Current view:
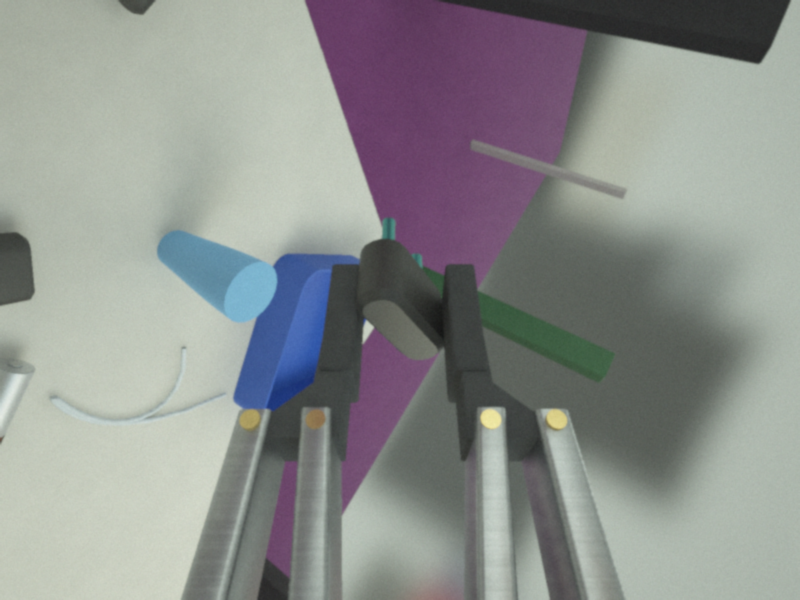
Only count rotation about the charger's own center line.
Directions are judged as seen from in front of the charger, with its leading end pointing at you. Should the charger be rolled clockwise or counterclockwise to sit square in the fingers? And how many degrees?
30.2° counterclockwise
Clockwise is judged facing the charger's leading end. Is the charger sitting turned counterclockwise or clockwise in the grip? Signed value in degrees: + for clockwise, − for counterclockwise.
30.2
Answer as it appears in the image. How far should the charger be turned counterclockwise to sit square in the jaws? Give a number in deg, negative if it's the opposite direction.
-30.2
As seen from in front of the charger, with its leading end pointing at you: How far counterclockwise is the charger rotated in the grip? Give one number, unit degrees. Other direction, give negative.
-30.2
